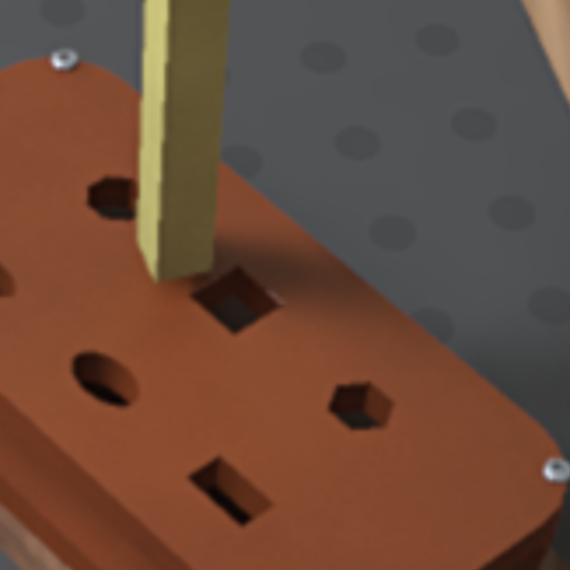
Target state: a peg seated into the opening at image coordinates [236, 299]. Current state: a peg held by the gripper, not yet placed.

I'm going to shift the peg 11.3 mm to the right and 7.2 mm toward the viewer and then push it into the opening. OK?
Not yet. Tilt the peg's back end 3° to the right and 2° away from the viewer, pivoting on its tip. Roll it 24° anticlockwise, as seen from its back end. Then make that move, and push it straight in.

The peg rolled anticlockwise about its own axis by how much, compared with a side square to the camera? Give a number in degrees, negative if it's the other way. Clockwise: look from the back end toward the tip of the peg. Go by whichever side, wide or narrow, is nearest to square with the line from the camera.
20
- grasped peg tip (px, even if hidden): (174, 257)
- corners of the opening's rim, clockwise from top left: (189, 294), (237, 265), (283, 304), (234, 334)
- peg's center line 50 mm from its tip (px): (186, 31)
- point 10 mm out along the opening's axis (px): (243, 256)

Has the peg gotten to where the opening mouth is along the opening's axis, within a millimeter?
yes
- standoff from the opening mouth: 0.5 mm
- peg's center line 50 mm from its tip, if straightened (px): (204, 24)
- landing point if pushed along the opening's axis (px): (174, 259)
